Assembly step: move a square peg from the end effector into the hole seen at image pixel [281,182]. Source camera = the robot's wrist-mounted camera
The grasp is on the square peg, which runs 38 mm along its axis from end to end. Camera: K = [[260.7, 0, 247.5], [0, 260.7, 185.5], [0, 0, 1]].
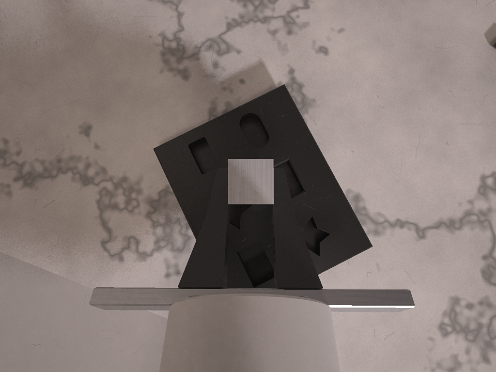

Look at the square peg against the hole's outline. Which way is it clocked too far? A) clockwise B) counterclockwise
A

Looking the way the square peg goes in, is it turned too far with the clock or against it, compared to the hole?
With it

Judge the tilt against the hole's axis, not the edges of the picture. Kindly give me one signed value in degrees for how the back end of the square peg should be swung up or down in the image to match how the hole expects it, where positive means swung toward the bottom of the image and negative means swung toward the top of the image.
-1.8°

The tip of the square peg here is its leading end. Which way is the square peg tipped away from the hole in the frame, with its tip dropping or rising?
rising

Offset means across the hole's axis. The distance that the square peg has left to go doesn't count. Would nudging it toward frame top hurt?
No

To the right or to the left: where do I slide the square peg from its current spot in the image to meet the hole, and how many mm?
To the right, 17.9 mm
